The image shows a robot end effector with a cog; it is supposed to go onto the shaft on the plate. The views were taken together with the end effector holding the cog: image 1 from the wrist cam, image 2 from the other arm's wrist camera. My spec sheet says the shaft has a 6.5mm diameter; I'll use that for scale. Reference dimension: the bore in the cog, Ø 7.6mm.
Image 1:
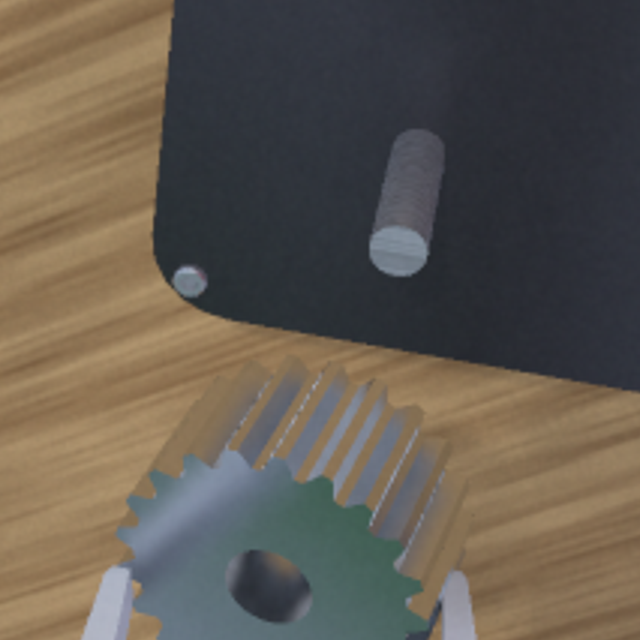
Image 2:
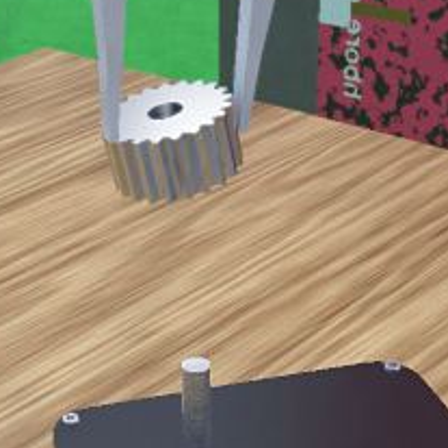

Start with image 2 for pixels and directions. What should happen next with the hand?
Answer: Tilt the cog's tail end 11 degrees to the right and 5 degrees away from the viewer, pivoting on its leading end. Shift the cog 2.8 mm to the right and 2.6 mm toward the viewer. Then push it straight on.
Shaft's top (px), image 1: (398, 251)
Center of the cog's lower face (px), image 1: (324, 486)
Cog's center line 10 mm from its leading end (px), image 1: (284, 559)
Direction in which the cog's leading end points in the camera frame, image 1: [0.29, -0.44, 0.85]
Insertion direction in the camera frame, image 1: [0.09, -0.46, 0.88]
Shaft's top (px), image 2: (195, 364)
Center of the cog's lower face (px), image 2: (178, 170)
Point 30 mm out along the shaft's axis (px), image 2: (193, 242)
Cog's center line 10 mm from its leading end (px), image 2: (168, 126)
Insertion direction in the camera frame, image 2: [0.03, 0.87, 0.50]
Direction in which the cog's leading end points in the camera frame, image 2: [0.21, 0.80, 0.56]
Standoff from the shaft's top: 45.5 mm
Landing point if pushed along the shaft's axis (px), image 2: (183, 359)
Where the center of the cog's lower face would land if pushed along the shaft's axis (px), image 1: (383, 223)
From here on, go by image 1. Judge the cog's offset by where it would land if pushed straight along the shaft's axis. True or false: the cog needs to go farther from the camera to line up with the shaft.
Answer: True
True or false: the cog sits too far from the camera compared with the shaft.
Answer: False
